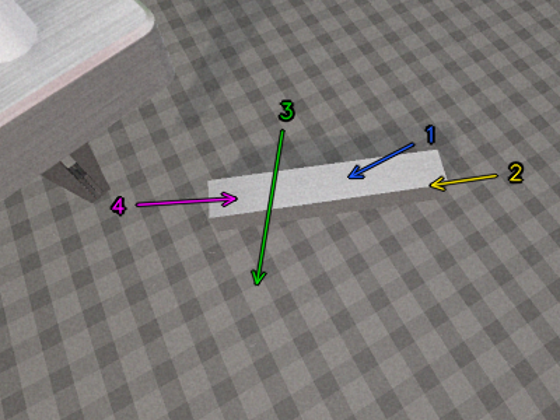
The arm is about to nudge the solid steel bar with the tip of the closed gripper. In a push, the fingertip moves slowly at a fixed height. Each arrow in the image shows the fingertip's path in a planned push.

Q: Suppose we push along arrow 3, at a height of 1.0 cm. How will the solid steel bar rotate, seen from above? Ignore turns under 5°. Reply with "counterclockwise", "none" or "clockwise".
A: counterclockwise
